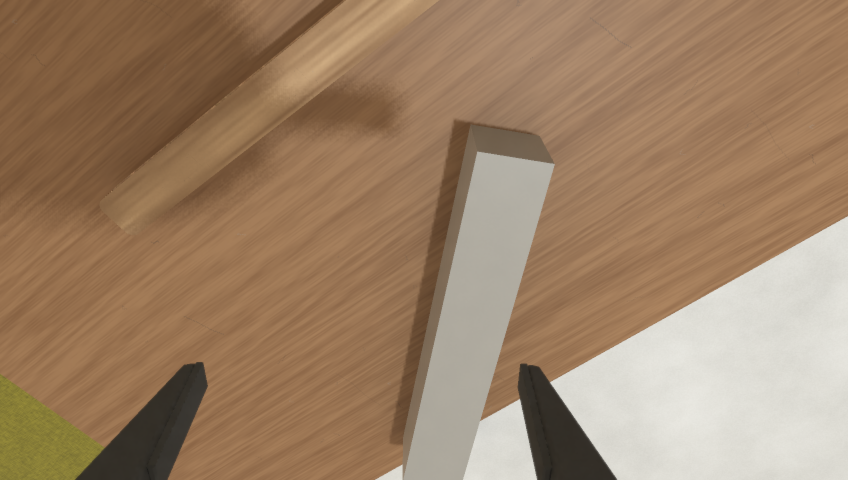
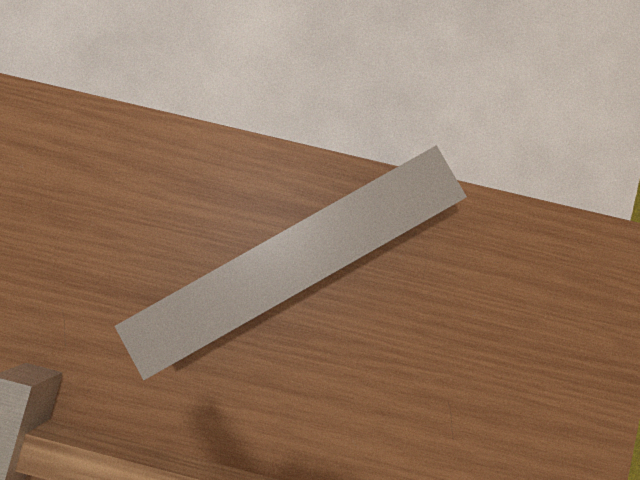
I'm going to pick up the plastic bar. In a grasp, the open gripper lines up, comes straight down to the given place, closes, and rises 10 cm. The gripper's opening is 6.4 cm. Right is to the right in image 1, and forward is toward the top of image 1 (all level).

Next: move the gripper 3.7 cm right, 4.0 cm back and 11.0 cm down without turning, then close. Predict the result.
It's held firmly, and lifts cleanly.
